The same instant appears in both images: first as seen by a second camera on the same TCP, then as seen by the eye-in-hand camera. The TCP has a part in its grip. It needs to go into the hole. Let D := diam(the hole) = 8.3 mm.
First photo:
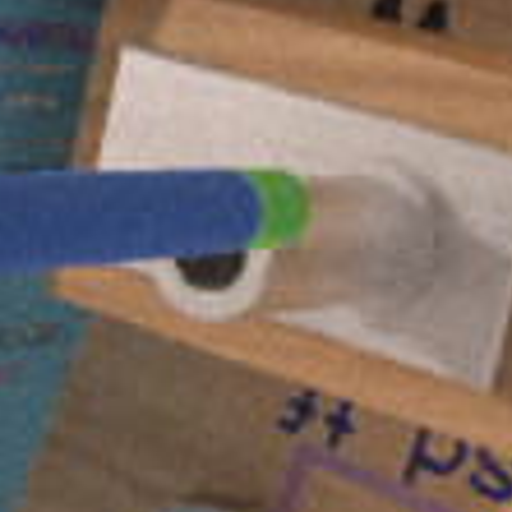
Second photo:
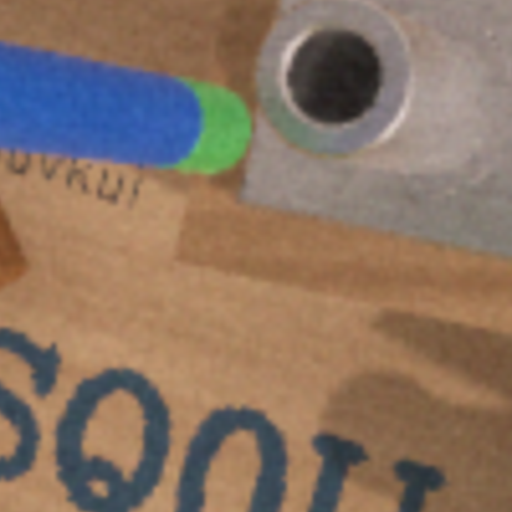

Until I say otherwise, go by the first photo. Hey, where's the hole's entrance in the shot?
(206, 249)
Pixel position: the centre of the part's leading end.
(277, 207)
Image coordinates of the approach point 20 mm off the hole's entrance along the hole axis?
(87, 257)
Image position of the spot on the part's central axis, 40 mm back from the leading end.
(48, 220)
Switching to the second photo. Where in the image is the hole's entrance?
(332, 75)
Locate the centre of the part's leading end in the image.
(214, 129)
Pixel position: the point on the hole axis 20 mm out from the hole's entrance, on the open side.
(258, 53)
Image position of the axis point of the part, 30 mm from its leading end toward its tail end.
(52, 104)
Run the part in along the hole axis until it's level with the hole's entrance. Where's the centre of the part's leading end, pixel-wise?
(226, 132)
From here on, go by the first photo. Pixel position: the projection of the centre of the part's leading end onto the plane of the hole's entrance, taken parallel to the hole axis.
(294, 207)
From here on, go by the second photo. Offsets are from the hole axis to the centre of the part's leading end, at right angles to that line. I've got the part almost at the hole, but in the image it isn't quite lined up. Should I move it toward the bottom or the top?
top
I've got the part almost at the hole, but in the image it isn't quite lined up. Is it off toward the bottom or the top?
bottom
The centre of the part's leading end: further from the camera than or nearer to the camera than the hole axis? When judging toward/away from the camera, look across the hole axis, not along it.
further
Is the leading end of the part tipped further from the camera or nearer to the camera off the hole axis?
nearer
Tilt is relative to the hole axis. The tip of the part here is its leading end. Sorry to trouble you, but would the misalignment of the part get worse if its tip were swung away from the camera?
No
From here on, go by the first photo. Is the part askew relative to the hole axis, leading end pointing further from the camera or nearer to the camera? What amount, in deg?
further, 4°
